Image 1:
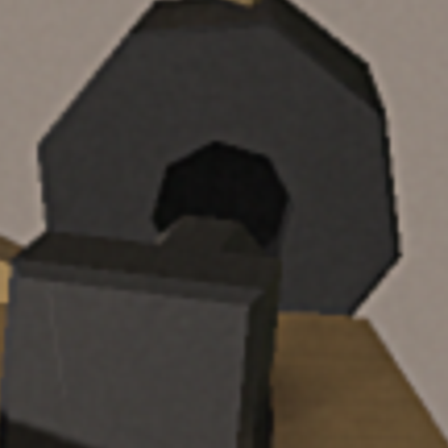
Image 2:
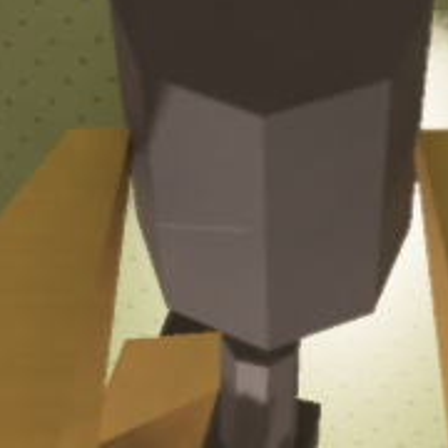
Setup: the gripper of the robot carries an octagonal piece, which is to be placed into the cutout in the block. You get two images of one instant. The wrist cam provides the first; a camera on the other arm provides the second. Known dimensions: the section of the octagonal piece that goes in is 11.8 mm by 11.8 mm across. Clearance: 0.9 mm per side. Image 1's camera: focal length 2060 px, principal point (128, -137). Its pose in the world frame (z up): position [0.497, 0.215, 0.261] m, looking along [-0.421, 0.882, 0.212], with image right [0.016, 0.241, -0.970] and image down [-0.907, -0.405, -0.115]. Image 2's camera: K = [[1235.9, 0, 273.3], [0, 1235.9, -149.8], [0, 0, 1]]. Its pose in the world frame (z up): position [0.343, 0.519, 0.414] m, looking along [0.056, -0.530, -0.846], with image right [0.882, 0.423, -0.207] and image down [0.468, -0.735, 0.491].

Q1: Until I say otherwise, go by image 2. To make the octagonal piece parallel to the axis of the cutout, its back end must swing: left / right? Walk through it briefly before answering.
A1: Leading end at (261, 329)
30 mm back along its center line: (258, 442)
If it were straight, that would be at (263, 425)
The difference has a component of 5.8 px left
At about 5.9 px/mm, that's 5.8 / 5.9 = 1.0 mm
Its back end leans asin(1.0 / 30) = 2° that way, so its leading end points right
=> Right

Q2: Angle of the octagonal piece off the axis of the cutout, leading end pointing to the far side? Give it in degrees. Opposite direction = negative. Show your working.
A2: Leading end at (261, 329)
30 mm back along its center line: (258, 442)
If it were straight, that would be at (263, 425)
The difference has a component of 17.3 px to the near side
At about 5.84 px/mm, that's 17.3 / 5.84 = 3.0 mm
Its back end leans asin(3.0 / 30) = 6° that way, so its leading end points to the far side
=> 6

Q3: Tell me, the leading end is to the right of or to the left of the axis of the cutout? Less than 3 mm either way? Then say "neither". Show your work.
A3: Leading end at (261, 329), cutout at (268, 220)
Gap along the axis ≈ 28.2 mm
Pushed straight in, it lands at (258, 220)
Its miss has a component of 9.8 px left
Scale that way ≈ 7.08 px/mm
Offset = 9.8 / 7.08 = 1.4 mm
=> neither
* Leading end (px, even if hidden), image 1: (207, 283)
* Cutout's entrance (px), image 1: (222, 212)
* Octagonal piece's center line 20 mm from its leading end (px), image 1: (171, 336)
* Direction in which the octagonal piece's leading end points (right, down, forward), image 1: [0.18, -0.01, 0.98]
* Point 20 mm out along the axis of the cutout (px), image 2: (269, 299)
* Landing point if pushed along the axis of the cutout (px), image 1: (218, 224)

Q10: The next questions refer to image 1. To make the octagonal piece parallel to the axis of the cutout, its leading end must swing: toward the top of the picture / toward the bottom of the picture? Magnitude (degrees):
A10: 0°

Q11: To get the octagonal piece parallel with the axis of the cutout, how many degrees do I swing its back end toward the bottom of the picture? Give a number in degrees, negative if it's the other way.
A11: 0
